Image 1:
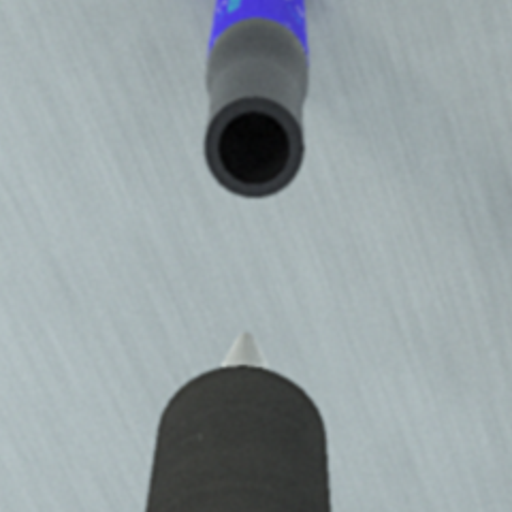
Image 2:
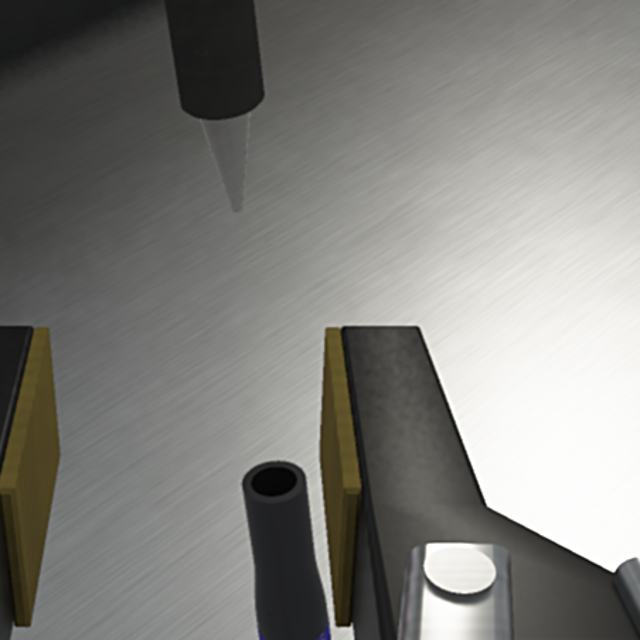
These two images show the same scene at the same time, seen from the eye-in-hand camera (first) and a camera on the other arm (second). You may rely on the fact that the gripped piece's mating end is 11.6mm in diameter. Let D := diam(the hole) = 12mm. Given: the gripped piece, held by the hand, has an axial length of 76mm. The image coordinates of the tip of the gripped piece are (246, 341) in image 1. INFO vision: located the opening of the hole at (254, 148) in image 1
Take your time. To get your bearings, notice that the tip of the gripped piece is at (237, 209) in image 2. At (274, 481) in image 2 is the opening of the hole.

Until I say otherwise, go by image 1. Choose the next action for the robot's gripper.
It's lined up and straight, so slide it straight in.
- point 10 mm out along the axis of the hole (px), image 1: (253, 167)
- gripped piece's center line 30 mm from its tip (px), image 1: (240, 462)
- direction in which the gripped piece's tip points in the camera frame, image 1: [0.00, -0.57, 0.82]
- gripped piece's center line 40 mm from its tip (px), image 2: (213, 34)
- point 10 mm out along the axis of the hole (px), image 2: (269, 451)
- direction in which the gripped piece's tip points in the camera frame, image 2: [0.12, 0.79, 0.60]
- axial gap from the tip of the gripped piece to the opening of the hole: 78.7 mm
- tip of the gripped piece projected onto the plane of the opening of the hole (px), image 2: (274, 481)
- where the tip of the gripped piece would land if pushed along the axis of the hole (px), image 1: (254, 148)
